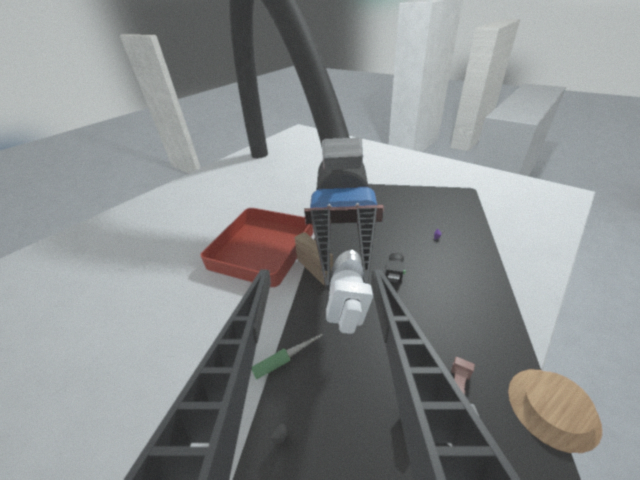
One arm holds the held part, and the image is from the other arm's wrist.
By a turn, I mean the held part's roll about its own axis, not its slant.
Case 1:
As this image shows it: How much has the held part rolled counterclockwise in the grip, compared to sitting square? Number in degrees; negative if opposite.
-13.6
